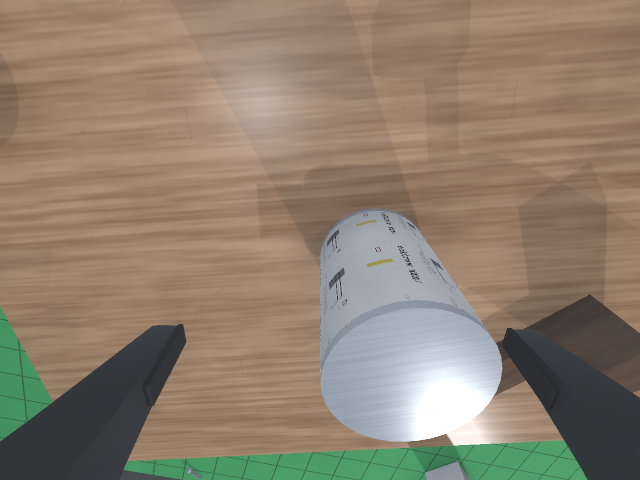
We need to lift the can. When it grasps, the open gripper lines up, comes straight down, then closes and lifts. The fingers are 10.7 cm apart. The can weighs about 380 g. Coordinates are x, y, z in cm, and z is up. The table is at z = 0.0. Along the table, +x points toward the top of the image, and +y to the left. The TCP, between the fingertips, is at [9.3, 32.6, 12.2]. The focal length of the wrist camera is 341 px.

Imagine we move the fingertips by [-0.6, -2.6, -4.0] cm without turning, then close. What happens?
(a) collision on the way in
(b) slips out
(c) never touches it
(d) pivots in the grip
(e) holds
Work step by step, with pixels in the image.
Open fingertips: [276, 283] and [513, 286]
Their height above the table: 8.2 cm
Way in: clear.
The fingers overlap it by 2.8 cm from their tips.
They meet a corner or a slope.
That's too steep for friction to hold.
Answer: b

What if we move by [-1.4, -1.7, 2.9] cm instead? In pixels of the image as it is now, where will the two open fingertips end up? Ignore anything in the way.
[219, 442] and [604, 445]

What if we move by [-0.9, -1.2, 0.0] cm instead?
[224, 354] and [531, 357]

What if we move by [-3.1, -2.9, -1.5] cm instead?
[280, 368] and [538, 371]

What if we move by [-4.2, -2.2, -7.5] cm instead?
[279, 304] and [461, 306]
